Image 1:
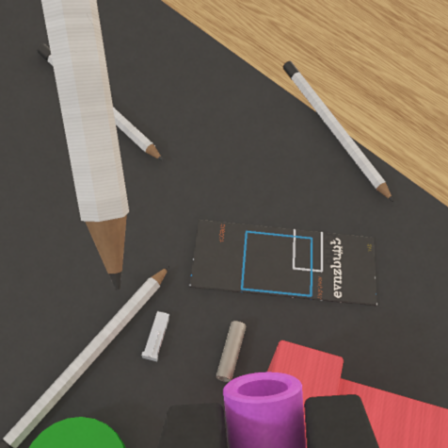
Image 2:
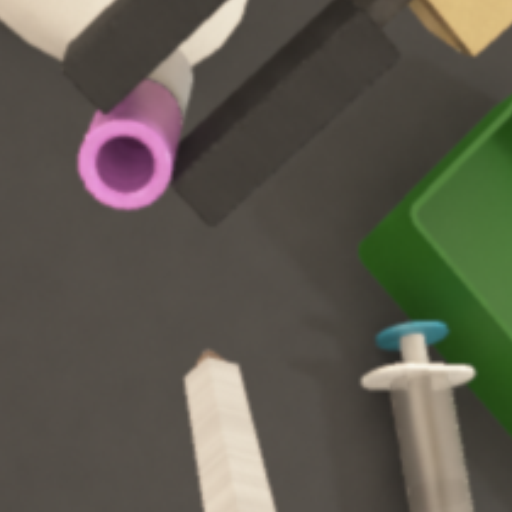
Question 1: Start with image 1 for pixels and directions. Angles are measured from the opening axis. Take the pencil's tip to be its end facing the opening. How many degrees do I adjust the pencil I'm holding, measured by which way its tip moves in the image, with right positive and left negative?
-2°
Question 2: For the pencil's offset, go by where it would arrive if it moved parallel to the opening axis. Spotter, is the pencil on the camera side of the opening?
No
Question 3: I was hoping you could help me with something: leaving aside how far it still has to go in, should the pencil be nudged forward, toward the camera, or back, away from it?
forward
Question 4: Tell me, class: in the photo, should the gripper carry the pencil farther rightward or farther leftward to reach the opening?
It should carry it farther rightward.
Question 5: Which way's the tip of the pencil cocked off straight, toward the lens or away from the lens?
Away
